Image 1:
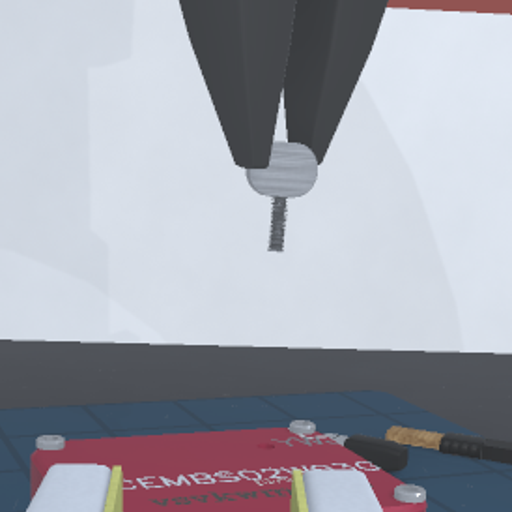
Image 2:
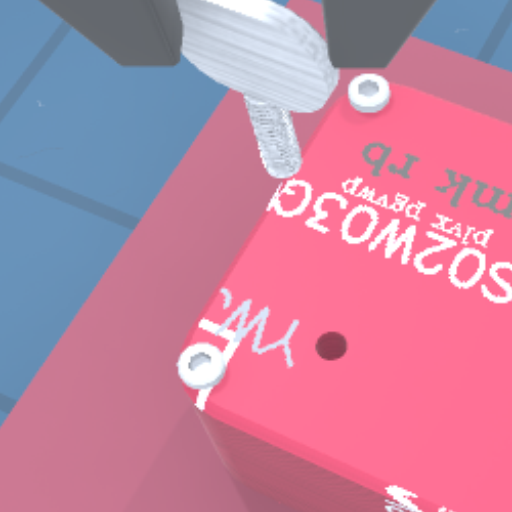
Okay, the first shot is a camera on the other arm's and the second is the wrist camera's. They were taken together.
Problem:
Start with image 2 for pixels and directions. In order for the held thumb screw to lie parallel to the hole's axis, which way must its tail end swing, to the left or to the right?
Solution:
Right

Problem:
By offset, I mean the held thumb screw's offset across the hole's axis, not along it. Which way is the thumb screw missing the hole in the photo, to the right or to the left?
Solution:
It's missing it to the left.

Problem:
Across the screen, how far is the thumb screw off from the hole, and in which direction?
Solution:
1 mm to the left

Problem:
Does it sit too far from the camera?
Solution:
No.

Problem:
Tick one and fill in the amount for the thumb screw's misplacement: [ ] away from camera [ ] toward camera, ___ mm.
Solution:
Toward camera, 1 mm
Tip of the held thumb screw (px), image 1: (275, 251)
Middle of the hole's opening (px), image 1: (265, 446)
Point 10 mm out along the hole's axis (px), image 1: (268, 406)
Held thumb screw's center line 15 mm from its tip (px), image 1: (281, 183)
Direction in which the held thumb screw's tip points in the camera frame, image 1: [-0.06, 0.96, 0.28]
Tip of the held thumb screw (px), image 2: (283, 163)
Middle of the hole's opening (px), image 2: (331, 345)
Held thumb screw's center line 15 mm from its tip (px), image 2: (257, 67)
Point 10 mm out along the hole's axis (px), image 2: (324, 313)
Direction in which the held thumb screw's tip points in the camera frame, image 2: [0.06, 0.42, 0.91]
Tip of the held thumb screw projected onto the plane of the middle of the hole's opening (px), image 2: (325, 353)
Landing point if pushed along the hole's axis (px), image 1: (263, 444)

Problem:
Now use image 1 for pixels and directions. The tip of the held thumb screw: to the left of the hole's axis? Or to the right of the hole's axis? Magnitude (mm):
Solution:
0 mm
